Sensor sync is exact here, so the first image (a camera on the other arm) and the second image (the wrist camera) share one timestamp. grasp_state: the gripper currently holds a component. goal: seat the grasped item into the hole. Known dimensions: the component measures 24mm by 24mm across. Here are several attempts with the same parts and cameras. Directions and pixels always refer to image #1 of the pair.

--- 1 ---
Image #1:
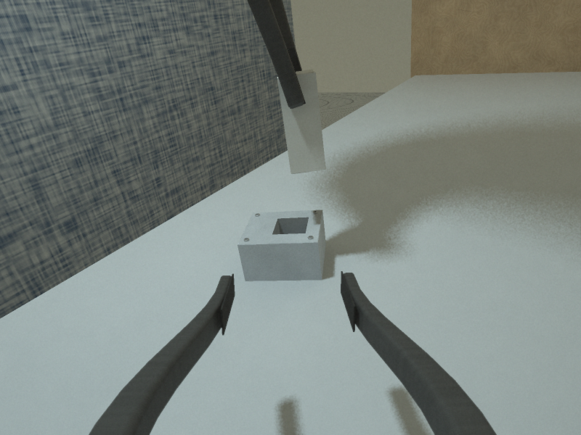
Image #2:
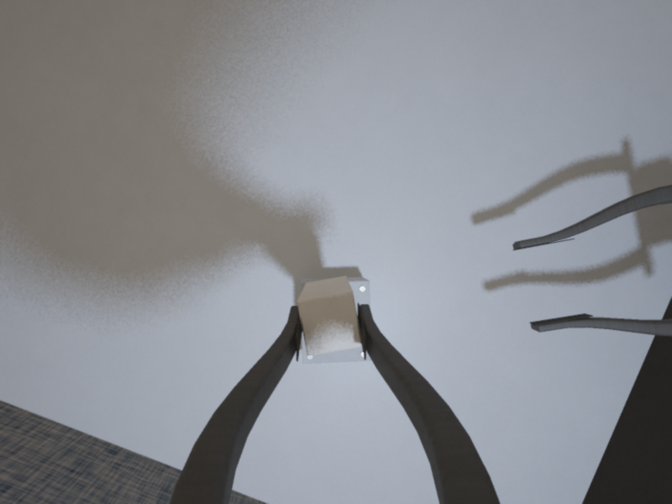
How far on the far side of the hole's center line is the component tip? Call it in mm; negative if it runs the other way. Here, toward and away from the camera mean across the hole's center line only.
3.8
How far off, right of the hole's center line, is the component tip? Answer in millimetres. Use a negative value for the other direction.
17.2
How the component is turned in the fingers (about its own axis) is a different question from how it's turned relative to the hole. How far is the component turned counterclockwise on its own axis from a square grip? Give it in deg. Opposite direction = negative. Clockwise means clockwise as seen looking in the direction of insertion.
8.9
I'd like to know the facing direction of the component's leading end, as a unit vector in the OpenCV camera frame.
[0.13, 0.91, 0.40]

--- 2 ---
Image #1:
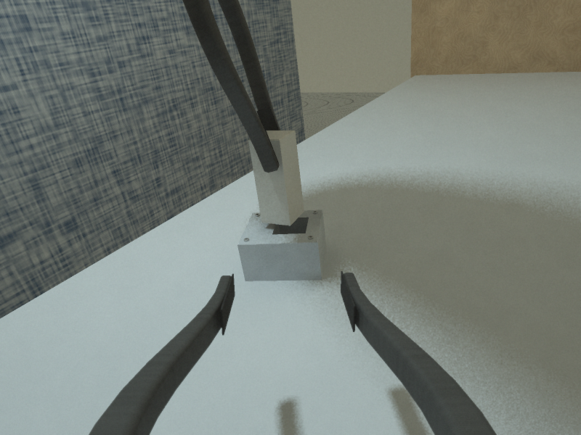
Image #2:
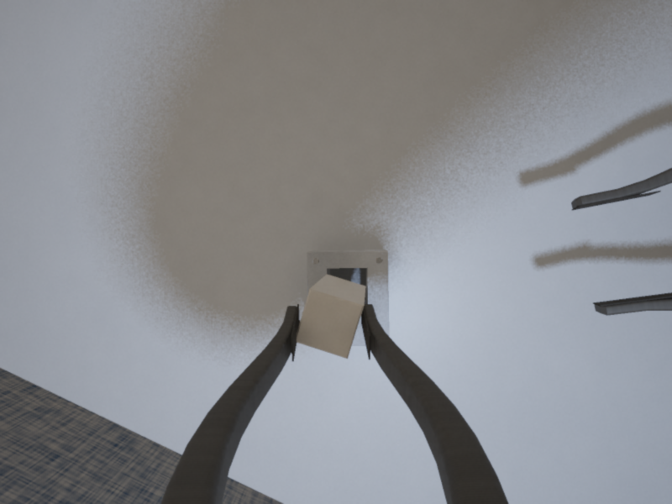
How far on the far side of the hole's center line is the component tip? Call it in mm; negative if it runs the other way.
5.2
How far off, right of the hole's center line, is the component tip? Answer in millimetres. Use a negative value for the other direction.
-4.8
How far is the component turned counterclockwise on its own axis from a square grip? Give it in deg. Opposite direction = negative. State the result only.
-17.7
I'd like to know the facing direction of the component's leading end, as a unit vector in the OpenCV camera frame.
[0.11, 0.90, 0.42]
